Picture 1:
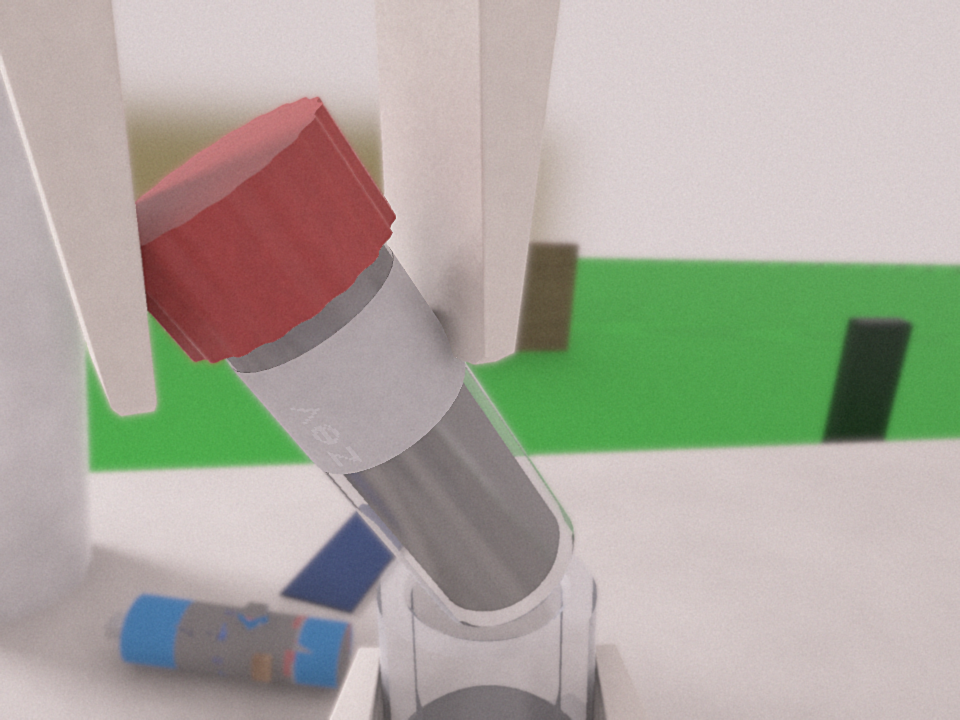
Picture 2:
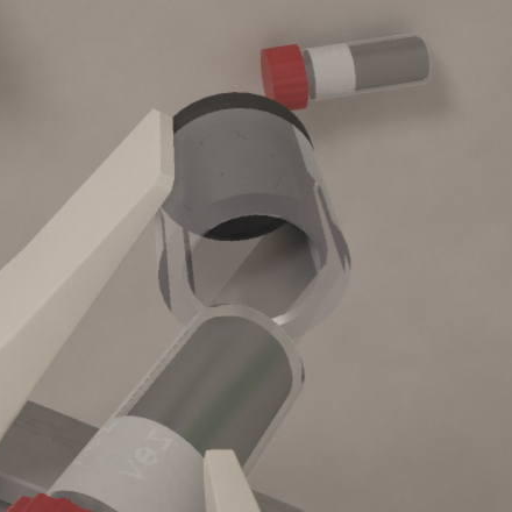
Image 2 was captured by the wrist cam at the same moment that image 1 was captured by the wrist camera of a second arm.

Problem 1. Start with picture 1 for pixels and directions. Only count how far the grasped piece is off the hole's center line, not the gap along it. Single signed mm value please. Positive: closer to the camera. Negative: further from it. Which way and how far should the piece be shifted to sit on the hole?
-6
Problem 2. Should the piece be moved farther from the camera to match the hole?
Yes
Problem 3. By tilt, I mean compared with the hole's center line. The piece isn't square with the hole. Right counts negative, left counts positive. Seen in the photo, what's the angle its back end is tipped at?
27°
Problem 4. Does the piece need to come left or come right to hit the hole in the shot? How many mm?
Left, 2 mm
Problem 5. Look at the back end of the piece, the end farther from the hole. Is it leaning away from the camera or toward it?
Toward it
